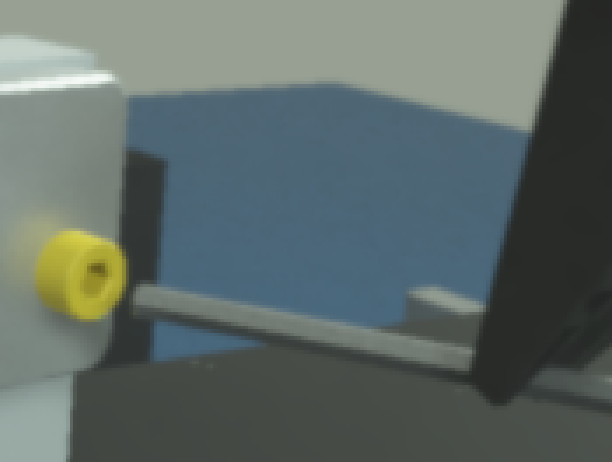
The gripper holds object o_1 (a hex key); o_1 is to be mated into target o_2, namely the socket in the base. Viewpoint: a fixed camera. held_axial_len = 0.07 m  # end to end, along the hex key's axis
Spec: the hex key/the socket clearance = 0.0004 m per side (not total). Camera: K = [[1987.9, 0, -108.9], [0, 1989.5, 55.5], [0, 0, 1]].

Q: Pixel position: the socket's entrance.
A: (97, 281)
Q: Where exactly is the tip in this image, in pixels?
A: (137, 299)
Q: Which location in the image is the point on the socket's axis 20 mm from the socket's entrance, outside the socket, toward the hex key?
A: (208, 320)
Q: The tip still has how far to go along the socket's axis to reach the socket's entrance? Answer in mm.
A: 7.4 mm
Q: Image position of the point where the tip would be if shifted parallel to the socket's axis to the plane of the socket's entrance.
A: (98, 285)
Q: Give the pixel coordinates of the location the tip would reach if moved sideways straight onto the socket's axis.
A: (137, 295)
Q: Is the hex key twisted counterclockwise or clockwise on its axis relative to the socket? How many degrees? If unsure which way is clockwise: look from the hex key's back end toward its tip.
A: Hard to tell from this view: somewhere between 10 degrees clockwise and 27 degrees counterclockwise. A closer look or another angle would help.
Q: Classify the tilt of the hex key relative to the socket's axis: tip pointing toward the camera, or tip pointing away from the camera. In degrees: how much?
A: 19 degrees toward
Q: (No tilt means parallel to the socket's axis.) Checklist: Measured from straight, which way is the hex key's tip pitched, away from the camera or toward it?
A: The tip is pitched 19° toward the camera.
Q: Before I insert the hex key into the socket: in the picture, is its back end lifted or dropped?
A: Lifted
